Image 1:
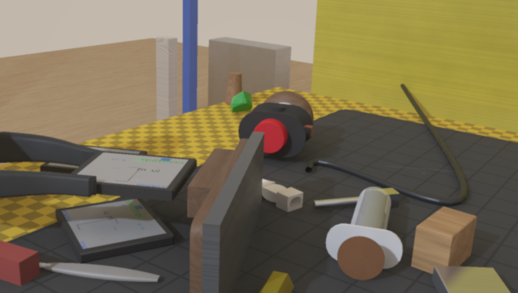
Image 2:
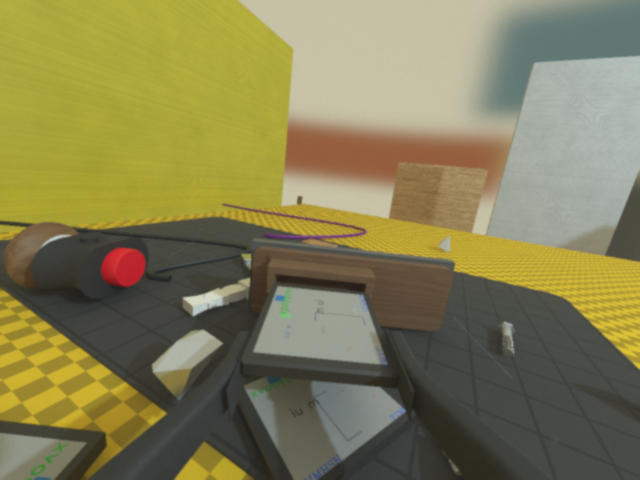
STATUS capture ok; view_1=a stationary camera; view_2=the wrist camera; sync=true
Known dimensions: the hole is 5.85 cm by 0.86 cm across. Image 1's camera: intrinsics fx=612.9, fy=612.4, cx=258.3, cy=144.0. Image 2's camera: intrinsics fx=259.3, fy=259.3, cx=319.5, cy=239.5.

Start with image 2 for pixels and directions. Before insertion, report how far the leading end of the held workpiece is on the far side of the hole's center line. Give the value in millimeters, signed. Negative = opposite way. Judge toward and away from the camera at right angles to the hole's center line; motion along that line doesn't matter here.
0.2
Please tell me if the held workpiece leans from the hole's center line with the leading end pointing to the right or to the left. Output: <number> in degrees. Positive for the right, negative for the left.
-0.1
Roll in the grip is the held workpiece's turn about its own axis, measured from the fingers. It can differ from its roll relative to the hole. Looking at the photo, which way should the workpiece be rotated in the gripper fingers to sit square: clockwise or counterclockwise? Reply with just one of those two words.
counterclockwise
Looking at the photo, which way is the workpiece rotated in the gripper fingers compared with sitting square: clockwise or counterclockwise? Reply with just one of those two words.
clockwise
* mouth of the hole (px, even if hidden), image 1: (201, 179)
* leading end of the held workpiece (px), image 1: (186, 178)
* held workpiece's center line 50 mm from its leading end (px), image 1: (107, 171)
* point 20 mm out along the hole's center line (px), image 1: (169, 176)
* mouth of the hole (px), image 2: (320, 285)
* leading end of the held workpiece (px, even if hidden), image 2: (319, 292)
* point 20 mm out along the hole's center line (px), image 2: (320, 299)
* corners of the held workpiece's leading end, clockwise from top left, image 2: (275, 283), (365, 293), (363, 299), (274, 290)
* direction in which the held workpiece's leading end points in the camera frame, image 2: [0.00, -0.25, 0.97]
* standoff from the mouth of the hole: 9.7 mm
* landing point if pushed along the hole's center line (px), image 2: (319, 285)
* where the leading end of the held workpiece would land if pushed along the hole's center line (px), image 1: (201, 180)
